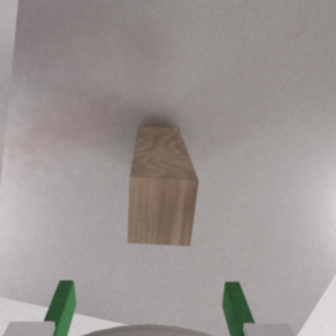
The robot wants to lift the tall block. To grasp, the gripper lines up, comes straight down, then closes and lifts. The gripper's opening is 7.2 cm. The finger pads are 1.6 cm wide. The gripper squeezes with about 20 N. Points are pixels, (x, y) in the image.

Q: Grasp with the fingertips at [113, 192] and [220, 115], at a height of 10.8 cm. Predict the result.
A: A finger catches its edge, and pushes it aside.
